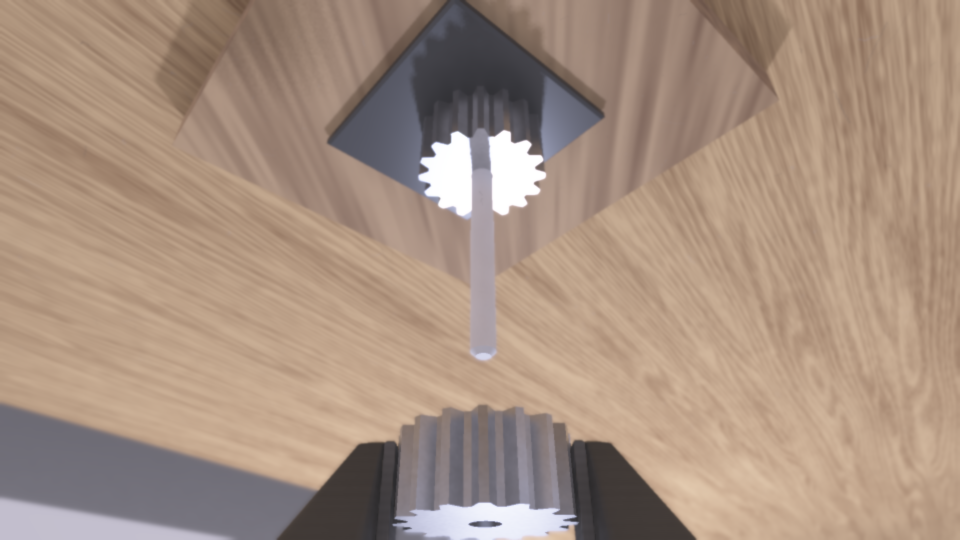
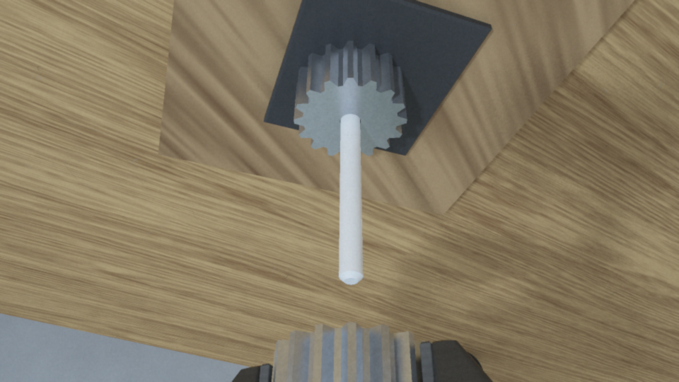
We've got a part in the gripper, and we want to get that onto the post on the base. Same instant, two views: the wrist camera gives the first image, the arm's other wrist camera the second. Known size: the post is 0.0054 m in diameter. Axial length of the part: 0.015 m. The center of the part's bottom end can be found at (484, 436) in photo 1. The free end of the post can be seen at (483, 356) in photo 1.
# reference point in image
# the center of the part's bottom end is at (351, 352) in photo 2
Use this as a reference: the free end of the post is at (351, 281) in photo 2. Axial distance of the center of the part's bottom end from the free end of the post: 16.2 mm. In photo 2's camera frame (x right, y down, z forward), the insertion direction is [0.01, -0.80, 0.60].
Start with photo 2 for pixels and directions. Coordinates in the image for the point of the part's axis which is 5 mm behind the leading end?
(351, 377)

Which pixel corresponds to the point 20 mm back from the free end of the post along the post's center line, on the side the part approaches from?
(351, 371)

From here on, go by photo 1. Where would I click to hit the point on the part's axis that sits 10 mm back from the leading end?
(484, 492)

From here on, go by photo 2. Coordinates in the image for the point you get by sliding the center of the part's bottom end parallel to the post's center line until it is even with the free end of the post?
(351, 281)

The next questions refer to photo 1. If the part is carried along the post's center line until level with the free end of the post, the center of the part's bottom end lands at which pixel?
(483, 356)

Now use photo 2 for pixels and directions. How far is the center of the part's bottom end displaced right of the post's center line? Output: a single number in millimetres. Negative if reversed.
0.0

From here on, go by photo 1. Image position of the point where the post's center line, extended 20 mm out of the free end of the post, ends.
(484, 456)

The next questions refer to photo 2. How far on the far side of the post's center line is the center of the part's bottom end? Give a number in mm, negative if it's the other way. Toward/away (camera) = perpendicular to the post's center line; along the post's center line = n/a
+0.1
